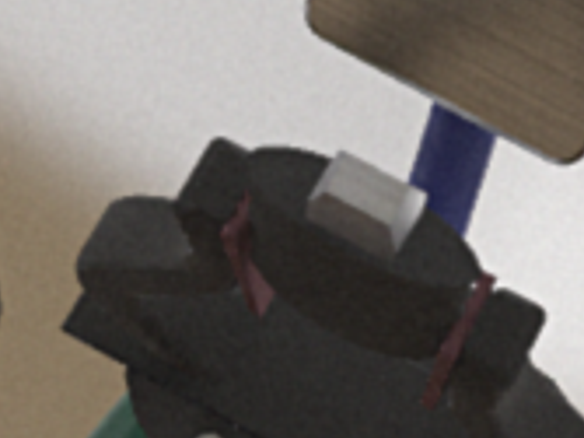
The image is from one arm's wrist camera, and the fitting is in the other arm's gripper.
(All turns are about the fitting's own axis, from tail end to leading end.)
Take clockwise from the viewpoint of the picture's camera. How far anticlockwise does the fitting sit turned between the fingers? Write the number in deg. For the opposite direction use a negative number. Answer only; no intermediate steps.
0
